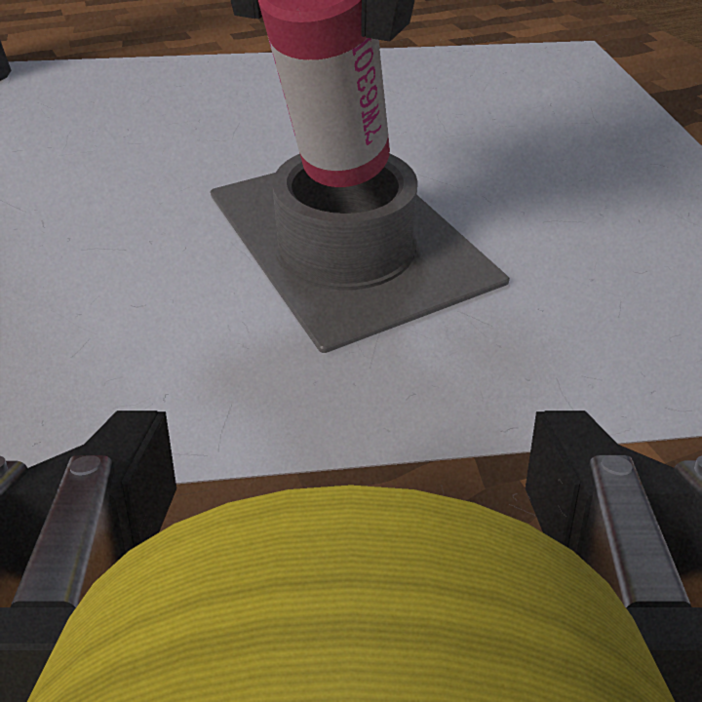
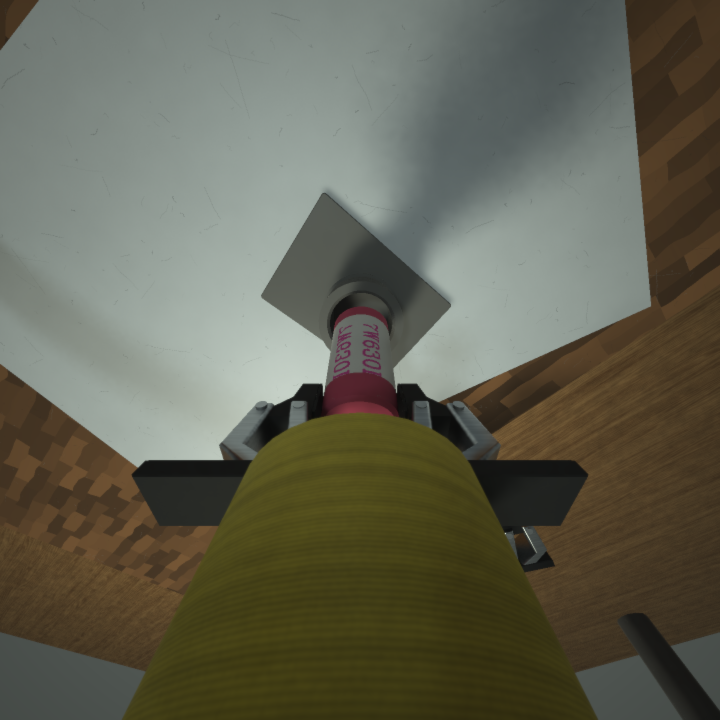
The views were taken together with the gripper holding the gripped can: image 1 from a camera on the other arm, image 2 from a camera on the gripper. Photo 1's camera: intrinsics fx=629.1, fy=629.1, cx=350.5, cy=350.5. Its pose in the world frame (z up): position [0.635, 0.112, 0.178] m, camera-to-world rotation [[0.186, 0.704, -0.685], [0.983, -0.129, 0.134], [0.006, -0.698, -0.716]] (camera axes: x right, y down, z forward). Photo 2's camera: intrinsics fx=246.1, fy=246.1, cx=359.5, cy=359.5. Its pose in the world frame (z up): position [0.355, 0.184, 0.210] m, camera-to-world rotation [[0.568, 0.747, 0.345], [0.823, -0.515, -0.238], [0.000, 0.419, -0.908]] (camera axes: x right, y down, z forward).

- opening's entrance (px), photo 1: (345, 180)
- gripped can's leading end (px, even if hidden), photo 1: (346, 156)
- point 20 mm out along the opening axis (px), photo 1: (345, 136)
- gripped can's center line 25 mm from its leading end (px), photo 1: (337, 108)
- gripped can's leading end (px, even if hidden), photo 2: (361, 328)
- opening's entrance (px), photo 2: (361, 325)
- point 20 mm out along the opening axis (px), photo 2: (361, 334)
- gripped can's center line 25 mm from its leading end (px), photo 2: (360, 352)
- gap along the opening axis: 10.4 mm
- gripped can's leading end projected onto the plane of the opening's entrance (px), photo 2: (361, 324)
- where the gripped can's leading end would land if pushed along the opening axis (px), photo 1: (346, 179)
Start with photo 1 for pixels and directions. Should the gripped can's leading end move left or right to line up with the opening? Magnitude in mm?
0.4 mm left
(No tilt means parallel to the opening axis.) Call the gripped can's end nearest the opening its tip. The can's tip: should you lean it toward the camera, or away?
toward
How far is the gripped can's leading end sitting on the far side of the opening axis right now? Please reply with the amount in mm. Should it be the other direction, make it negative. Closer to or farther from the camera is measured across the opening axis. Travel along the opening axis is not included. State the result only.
+1.0
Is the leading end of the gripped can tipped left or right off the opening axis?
right
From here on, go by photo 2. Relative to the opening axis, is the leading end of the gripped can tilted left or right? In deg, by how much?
1° right
